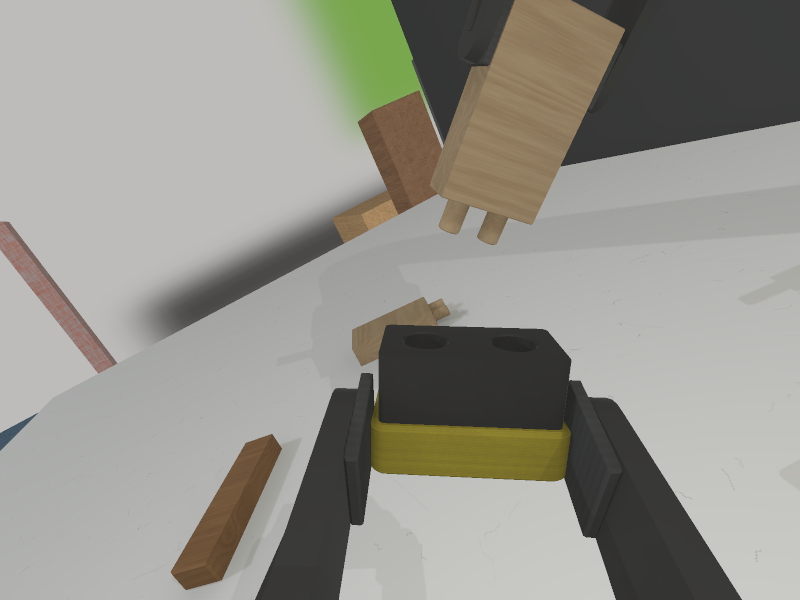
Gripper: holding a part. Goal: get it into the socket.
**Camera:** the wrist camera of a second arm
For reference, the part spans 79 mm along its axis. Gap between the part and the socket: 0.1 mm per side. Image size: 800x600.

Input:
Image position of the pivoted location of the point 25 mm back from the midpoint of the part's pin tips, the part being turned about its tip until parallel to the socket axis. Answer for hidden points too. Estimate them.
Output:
(471, 169)
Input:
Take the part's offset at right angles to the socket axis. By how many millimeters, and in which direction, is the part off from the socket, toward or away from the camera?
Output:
89 mm away from the camera
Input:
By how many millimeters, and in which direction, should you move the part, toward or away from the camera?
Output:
89 mm toward the camera
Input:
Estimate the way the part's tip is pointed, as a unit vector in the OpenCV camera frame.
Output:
[-0.32, 0.86, 0.40]
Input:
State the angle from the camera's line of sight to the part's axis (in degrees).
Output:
78
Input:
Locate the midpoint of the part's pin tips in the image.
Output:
(467, 235)
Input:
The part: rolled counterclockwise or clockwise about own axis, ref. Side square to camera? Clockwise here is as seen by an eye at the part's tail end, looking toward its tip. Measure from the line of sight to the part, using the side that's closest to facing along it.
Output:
Counterclockwise
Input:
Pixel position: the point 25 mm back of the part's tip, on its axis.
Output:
(493, 173)
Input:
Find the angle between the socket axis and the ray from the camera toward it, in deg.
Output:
69
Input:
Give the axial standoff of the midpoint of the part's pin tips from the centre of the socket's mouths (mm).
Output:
10
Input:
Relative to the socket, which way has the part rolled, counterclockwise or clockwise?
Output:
Counterclockwise
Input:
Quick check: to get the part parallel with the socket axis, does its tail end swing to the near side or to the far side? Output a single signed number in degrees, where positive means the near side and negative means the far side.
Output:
-6
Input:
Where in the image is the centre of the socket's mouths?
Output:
(469, 341)
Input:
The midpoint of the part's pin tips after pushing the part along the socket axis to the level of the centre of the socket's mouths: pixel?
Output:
(466, 260)
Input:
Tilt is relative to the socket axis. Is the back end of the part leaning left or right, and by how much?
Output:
Right, 19°
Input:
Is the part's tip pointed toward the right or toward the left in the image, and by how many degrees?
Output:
Toward the left, 19°
